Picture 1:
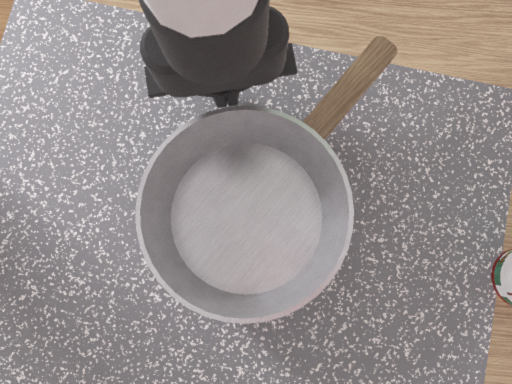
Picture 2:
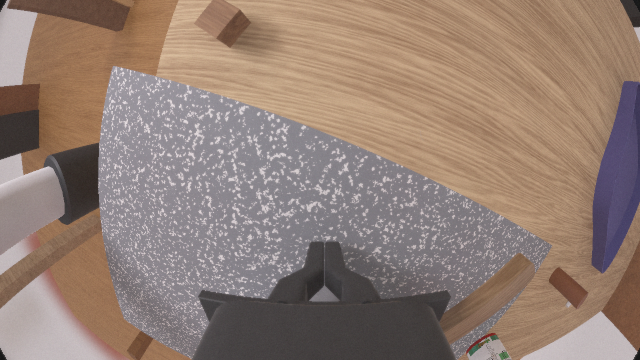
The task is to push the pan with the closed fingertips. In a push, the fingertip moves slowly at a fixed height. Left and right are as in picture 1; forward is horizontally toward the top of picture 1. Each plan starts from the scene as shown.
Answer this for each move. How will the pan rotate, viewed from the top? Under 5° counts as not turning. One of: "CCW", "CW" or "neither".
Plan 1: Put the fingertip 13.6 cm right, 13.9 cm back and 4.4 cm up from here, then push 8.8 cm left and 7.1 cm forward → CCW
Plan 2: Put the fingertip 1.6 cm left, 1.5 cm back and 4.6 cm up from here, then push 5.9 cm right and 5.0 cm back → CW
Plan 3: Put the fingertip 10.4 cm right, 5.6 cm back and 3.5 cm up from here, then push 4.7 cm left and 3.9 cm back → CW
